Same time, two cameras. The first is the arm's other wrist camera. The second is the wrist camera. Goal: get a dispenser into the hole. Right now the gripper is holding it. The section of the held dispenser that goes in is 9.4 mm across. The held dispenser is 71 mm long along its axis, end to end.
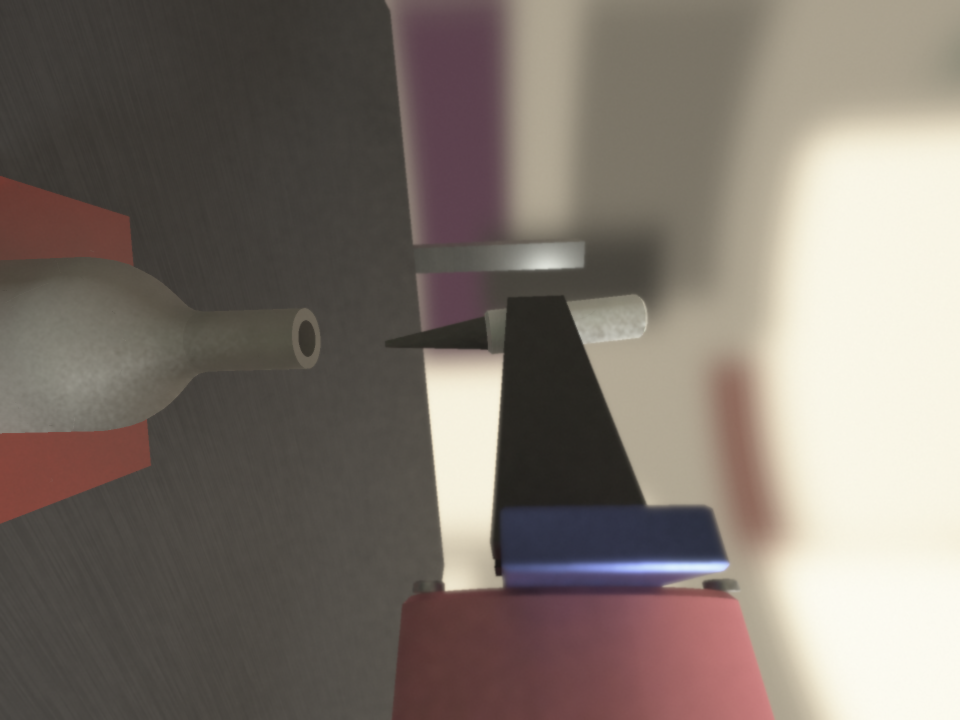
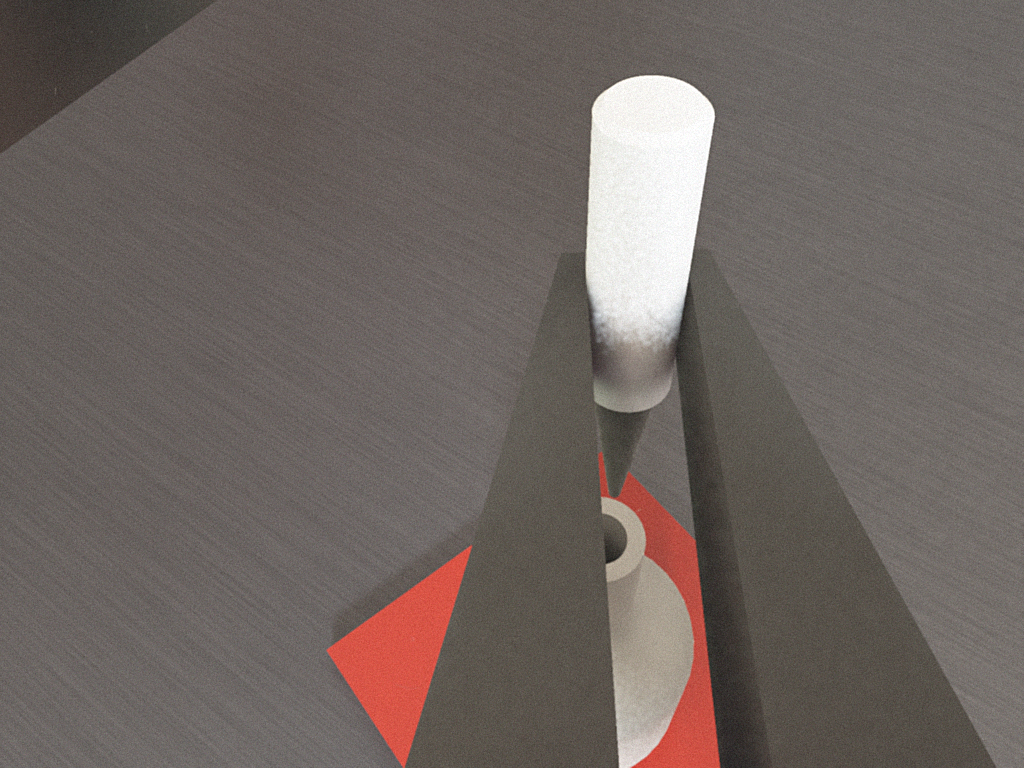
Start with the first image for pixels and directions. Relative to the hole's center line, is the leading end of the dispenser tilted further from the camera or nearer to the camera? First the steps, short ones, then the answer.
Leading end at [385, 344]
50 mm back along its center line: [566, 324]
If it were straight, that would be at [570, 338]
The difference has a component of 2.5 px further from the camera
At about 0.66 px/mm, that's 2.5 / 0.66 = 3.8 mm
Its rear end leans asin(3.8 / 50) = 4° that way, so its leading end points nearer to the camera
So: Nearer
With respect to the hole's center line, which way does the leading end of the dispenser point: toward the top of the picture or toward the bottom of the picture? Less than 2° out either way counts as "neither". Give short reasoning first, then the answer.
Leading end at [385, 344]
50 mm back along its center line: [566, 324]
If it were straight, that would be at [570, 338]
The difference has a component of 14.9 px toward the top of the picture
At about 3.68 px/mm, that's 14.9 / 3.68 = 4.0 mm
Its rear end leans asin(4.0 / 50) = 5° that way, so its leading end points toward the bottom of the picture
So: Down
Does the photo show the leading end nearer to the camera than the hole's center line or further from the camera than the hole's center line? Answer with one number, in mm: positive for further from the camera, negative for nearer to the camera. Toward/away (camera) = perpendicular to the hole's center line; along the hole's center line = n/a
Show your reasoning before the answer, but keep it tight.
The first image: leading end at [385, 344], hole at [307, 338]
The second image: leading end at [614, 492], hole at [599, 538]
Let g be the gap along the axis, d the offset away from the first image's camera, and s the offset downward in the first image
s ≈ 2.2 mm
In the first image it looks 19.5 mm out along the axis: 0.9 g + 0.43 d = 19.5
In the second image it looks 1.7 mm across the axis (right is positive): 0.71 d + 0.7 s = 1.7
Solving: g = 21.6 mm, d = 0.2 mm
So: 0.2
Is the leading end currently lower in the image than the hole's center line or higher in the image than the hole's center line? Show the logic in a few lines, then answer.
Leading end at [385, 344], hole at [307, 338]
Gap along the axis ≈ 21.6 mm
Pushed straight in, it lands at [308, 346]
Its miss has a component of 8.1 px toward the bottom of the picture
Scale that way ≈ 3.65 px/mm
Offset = 8.1 / 3.65 = 2.2 mm
So: Lower
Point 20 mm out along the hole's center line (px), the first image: [379, 336]
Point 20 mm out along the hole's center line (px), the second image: [604, 488]
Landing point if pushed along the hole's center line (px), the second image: [608, 546]
